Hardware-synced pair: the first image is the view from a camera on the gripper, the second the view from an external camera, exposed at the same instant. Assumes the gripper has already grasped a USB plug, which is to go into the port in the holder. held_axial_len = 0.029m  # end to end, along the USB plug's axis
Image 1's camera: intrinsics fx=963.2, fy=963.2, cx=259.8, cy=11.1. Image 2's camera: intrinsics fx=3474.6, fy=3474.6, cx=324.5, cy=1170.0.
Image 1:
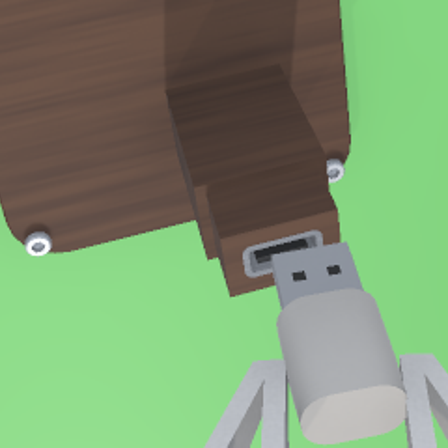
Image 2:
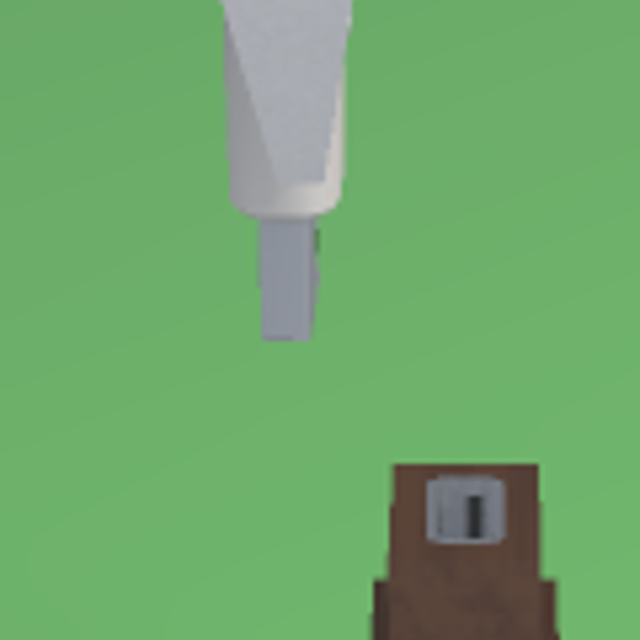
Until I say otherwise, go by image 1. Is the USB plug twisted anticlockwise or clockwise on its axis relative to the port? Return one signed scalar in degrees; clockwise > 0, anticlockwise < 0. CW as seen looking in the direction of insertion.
1

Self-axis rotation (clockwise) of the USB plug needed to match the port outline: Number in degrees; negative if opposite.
-1

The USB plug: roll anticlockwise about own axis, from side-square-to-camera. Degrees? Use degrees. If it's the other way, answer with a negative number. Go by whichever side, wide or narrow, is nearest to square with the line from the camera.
-8

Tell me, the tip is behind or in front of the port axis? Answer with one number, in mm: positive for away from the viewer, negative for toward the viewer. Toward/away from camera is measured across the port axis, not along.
-15.6

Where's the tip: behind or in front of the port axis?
In front

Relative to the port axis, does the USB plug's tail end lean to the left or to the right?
Left

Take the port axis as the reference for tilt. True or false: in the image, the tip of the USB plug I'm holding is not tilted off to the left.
True
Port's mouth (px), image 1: [283, 253]
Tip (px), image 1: [309, 257]
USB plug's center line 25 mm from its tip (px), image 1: [347, 388]
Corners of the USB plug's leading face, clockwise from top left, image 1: [270, 253], [347, 240], [348, 261], [273, 275]
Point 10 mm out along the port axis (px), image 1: [298, 292]
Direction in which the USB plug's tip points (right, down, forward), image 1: [-0.15, -0.47, 0.87]
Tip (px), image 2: [290, 312]
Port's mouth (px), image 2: [465, 510]
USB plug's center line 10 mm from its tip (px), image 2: [287, 209]
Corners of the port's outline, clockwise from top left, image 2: [439, 483], [491, 483], [492, 537], [437, 537]
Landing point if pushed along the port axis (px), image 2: [295, 507]
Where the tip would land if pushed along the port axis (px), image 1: [278, 183]
